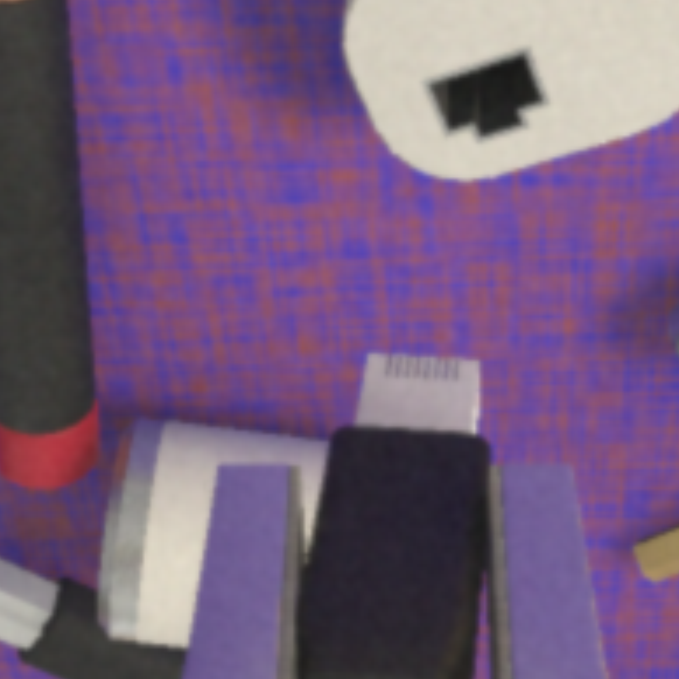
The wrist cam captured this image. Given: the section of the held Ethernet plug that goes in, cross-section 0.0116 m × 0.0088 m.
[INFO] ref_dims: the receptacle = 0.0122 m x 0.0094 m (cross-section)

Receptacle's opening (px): (486, 92)
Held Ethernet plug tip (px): (423, 381)
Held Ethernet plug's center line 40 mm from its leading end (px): (384, 656)
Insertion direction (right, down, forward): [0.02, -0.69, 0.72]
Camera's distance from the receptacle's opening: 21.0 cm
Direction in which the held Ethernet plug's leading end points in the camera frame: [0.10, -0.63, 0.77]
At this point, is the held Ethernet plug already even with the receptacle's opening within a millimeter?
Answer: No
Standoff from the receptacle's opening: 43.2 mm
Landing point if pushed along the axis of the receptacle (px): (428, 149)
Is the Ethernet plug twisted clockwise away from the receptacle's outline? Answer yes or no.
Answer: Yes
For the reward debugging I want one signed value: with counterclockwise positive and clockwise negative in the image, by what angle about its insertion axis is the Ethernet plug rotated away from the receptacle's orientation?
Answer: -21°
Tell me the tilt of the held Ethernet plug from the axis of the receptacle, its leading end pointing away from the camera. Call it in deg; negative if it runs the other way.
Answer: 4
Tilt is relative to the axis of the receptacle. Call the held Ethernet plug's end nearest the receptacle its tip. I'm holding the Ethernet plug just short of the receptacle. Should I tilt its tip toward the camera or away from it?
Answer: Toward the camera.
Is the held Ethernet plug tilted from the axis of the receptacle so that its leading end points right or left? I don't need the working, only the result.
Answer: Right
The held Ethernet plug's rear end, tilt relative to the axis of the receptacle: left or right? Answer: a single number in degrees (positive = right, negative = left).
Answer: -4
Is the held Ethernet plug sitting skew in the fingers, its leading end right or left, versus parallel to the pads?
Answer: Right
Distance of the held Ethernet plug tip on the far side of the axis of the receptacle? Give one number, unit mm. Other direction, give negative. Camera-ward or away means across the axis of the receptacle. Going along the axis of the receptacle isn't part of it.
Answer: 8.0
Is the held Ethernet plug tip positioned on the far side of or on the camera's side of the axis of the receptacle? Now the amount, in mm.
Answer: Far side, 8.0 mm
